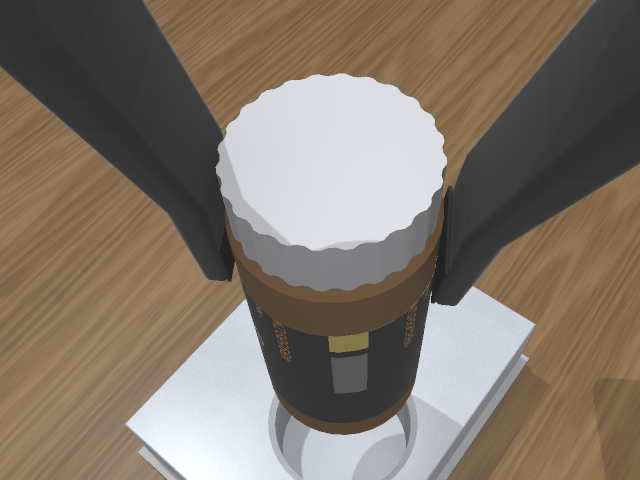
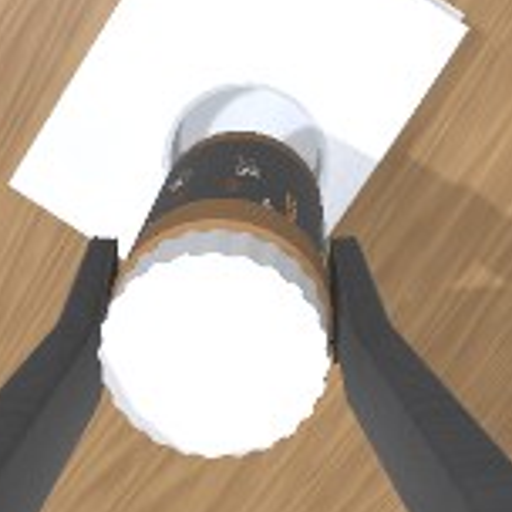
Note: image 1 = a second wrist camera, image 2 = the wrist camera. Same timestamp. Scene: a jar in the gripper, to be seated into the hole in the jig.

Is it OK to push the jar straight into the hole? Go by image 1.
Yes. It's lined up and straight, so push it straight in.
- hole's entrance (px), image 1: (342, 419)
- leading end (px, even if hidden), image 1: (343, 364)
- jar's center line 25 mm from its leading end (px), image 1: (340, 322)
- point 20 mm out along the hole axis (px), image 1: (340, 396)
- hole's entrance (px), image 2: (245, 164)
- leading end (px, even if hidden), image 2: (241, 207)
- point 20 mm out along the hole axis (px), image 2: (241, 182)
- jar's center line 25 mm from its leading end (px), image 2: (235, 240)
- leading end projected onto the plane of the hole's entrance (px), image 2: (249, 163)
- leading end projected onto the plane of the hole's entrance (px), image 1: (346, 418)
